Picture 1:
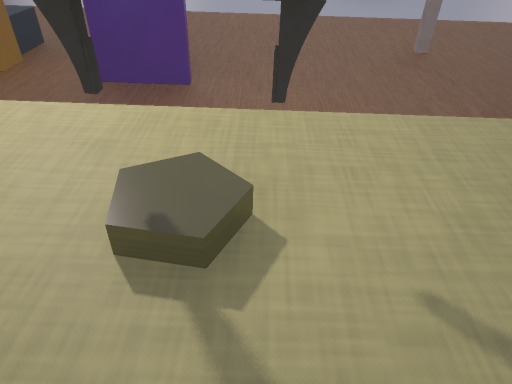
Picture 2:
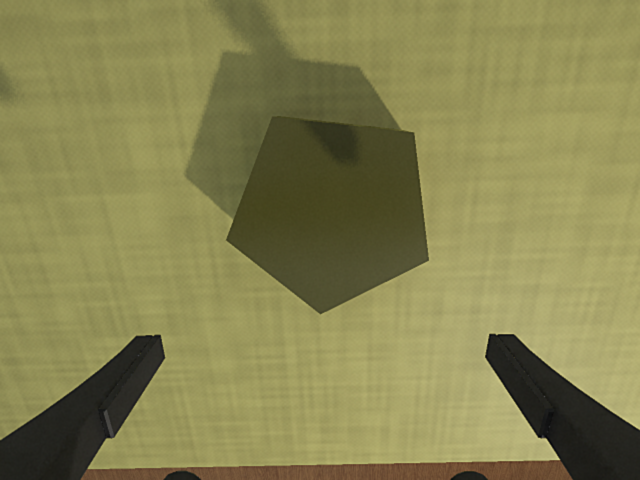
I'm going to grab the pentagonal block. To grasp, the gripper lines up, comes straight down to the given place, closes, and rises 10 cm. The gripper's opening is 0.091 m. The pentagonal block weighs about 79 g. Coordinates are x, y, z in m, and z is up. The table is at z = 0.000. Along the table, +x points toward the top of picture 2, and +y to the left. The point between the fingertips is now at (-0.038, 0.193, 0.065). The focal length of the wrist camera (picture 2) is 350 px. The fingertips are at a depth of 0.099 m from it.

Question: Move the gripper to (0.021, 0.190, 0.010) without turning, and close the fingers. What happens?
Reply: It slips out as the fingers close.
